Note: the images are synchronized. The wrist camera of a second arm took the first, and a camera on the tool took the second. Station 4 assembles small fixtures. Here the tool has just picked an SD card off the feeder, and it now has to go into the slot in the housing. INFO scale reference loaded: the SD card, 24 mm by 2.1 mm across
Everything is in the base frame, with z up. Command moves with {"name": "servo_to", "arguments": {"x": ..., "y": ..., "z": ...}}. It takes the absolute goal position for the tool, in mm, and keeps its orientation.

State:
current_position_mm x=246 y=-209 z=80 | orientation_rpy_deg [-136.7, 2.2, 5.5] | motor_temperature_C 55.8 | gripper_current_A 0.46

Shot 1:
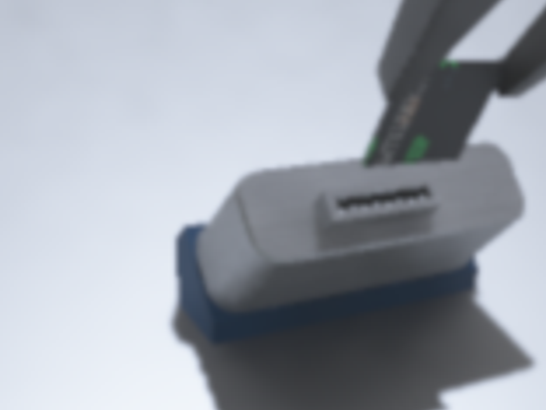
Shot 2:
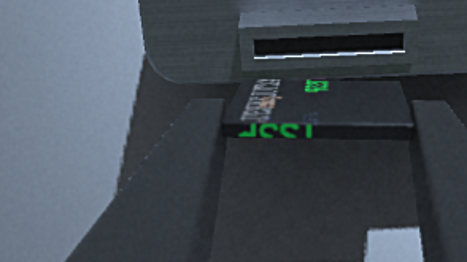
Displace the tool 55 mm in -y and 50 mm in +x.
{"name": "servo_to", "arguments": {"x": 296, "y": -264, "z": 80}}
